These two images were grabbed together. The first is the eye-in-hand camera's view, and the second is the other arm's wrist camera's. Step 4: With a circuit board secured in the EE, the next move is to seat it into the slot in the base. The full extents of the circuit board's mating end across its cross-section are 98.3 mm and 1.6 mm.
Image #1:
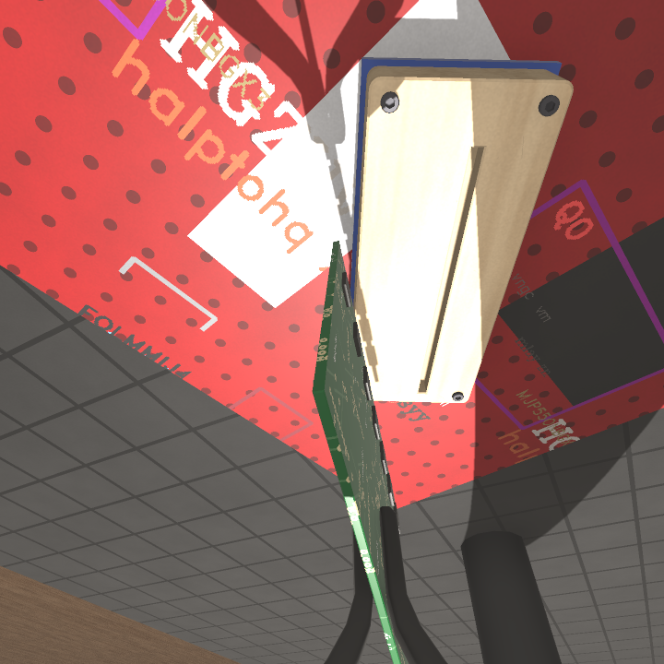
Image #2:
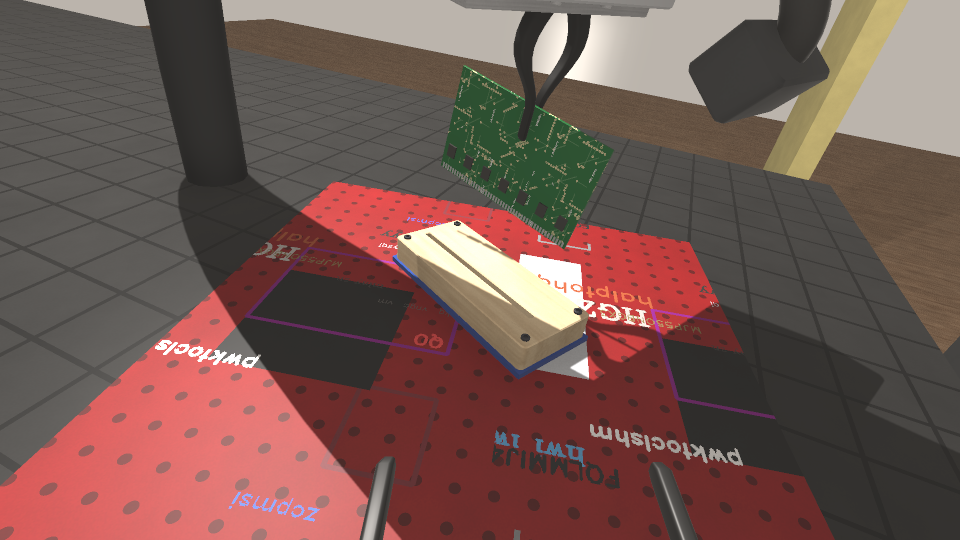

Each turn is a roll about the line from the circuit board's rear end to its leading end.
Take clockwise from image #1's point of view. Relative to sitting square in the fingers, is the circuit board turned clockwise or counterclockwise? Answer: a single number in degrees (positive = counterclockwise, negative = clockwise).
13

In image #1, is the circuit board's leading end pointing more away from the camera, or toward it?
away
